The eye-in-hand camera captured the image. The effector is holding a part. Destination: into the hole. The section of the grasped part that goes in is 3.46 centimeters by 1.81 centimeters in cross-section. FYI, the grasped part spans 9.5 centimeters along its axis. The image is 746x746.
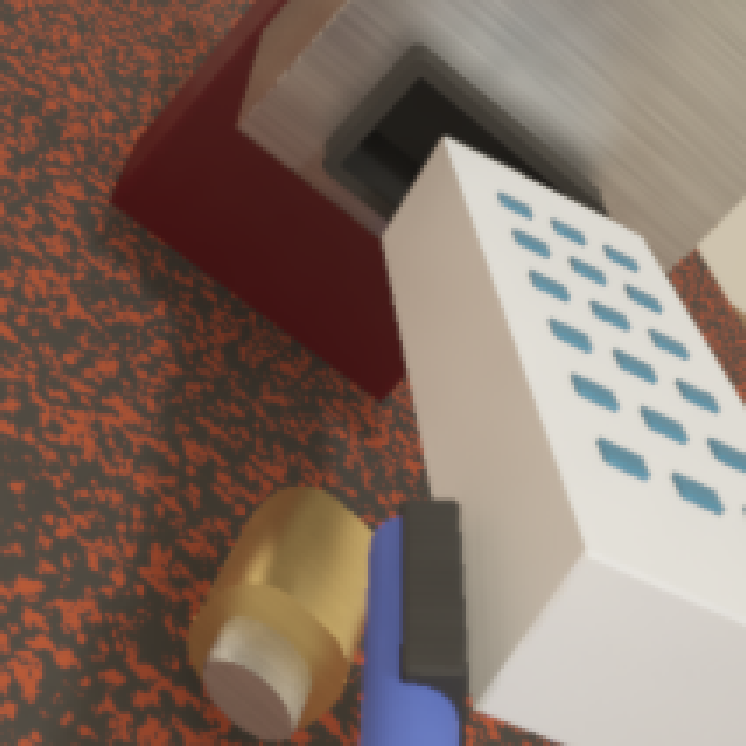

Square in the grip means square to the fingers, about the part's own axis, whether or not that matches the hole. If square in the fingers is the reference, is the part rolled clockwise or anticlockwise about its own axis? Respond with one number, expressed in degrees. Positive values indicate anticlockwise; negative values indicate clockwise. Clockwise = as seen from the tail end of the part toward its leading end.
-28
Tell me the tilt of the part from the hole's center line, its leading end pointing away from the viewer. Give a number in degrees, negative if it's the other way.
-1
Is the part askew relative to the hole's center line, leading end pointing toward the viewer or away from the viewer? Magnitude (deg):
toward, 1°
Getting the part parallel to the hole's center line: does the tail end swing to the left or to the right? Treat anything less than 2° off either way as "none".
left
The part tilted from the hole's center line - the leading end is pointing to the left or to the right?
left
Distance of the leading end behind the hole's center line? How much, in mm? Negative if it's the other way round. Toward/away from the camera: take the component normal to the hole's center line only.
4
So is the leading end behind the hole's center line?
yes
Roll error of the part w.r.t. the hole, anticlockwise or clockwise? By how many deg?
anticlockwise, 11°
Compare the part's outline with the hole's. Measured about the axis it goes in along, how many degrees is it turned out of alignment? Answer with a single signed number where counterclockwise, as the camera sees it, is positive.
+11 degrees
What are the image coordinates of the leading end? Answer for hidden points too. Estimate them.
[512, 235]
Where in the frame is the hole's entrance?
[466, 191]
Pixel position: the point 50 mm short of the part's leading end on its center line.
[584, 416]
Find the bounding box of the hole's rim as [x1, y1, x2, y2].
[339, 75, 592, 300]
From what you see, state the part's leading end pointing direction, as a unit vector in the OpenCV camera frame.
[-0.09, -0.35, 0.93]
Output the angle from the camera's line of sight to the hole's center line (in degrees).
23°
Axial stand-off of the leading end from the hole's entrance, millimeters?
9 mm
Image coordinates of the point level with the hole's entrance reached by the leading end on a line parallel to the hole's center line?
[506, 210]
